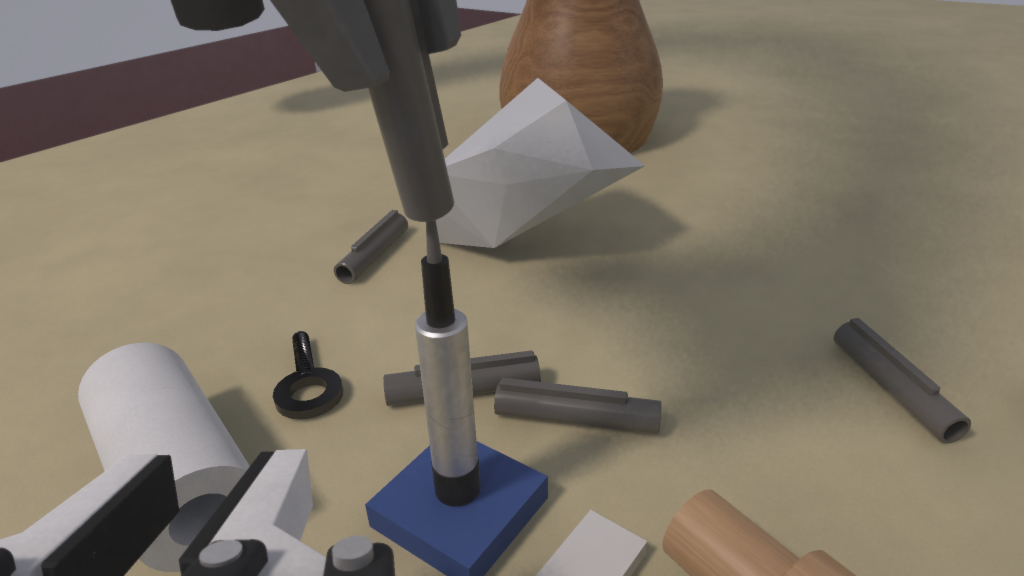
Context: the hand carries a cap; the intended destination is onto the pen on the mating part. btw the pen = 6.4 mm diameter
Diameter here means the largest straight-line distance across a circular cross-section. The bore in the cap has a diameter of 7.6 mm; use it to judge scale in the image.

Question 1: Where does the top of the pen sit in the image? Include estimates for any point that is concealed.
(430, 216)
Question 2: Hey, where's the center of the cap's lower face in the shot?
(429, 207)
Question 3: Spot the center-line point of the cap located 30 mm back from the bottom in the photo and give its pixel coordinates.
(392, 62)
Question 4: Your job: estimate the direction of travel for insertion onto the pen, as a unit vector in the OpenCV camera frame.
[0.03, 0.85, 0.52]
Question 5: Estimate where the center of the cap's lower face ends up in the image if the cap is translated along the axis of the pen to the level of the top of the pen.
(430, 217)
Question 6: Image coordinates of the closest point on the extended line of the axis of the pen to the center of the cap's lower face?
(429, 206)
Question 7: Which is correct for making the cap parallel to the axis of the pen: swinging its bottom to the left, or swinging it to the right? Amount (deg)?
Left, 7°
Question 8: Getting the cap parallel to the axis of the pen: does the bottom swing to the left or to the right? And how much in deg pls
Left, 7°
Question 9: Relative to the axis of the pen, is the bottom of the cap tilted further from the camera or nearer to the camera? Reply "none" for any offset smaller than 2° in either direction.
Further
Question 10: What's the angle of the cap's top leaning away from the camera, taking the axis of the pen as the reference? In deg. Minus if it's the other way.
-11
